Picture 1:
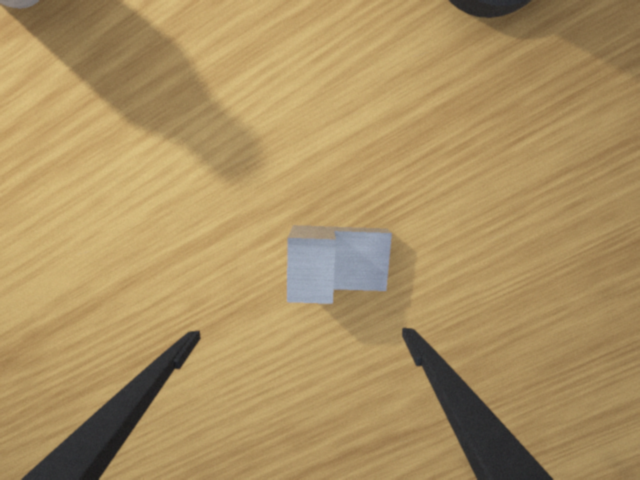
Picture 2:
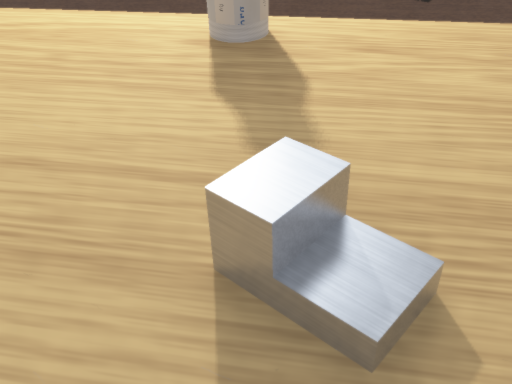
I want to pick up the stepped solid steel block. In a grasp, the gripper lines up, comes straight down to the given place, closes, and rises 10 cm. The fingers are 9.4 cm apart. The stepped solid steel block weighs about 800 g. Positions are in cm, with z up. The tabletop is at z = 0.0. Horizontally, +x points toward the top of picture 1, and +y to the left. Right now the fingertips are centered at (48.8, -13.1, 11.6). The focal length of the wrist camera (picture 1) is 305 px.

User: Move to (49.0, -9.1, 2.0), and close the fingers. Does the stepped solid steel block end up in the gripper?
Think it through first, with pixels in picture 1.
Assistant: Open fingertips: (195, 264) and (317, 262)
Their height above the table: 2.0 cm
Way in: a finger hits the stepped solid steel block at (319, 270).
Answer: No.
